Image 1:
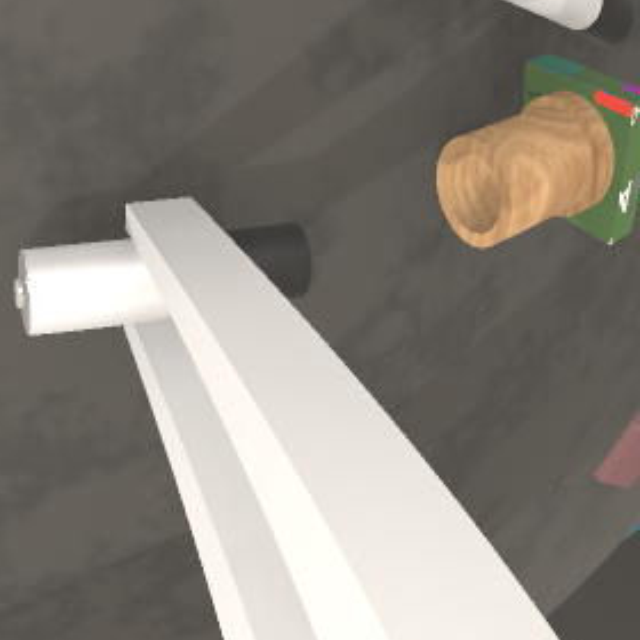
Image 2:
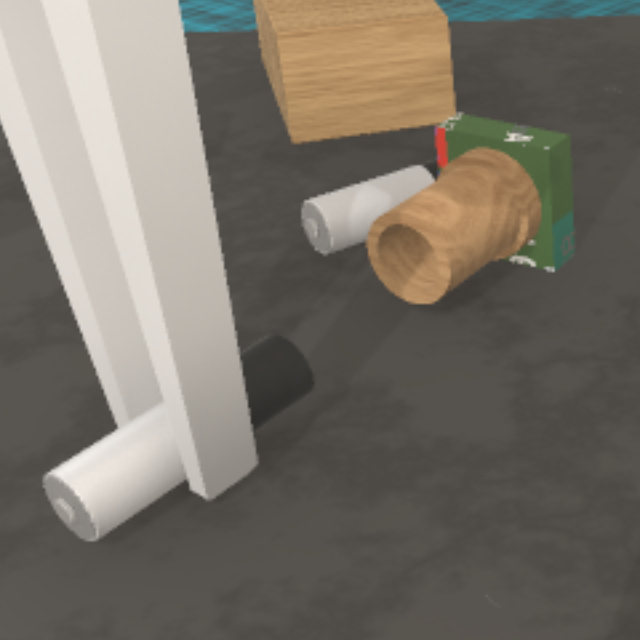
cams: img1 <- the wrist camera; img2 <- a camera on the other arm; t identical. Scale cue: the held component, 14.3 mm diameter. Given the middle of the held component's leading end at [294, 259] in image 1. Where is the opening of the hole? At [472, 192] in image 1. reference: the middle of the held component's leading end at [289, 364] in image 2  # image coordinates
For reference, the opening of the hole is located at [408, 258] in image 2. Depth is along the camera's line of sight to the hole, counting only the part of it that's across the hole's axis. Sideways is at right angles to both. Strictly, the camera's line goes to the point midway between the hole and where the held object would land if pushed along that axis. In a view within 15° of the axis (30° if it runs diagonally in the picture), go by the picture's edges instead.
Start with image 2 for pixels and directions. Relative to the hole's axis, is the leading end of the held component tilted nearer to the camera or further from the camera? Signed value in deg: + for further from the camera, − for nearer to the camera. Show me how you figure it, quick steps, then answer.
If it were straight, the held component would be seen about 53° from end-on
It's seen about 62° from end-on
Its rear end leans 62 - 53 = 9° further from the camera, so its leading end points nearer to the camera
Answer: -9
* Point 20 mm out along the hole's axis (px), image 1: [401, 220]
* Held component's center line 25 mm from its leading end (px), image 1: [167, 276]
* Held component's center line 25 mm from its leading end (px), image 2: [187, 431]
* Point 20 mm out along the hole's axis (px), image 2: [351, 297]
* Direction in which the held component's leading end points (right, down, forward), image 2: [0.58, -0.47, 0.67]
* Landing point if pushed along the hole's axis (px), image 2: [418, 273]
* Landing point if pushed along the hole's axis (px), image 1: [460, 197]
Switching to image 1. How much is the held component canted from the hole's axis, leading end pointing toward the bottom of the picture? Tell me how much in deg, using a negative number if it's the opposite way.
10
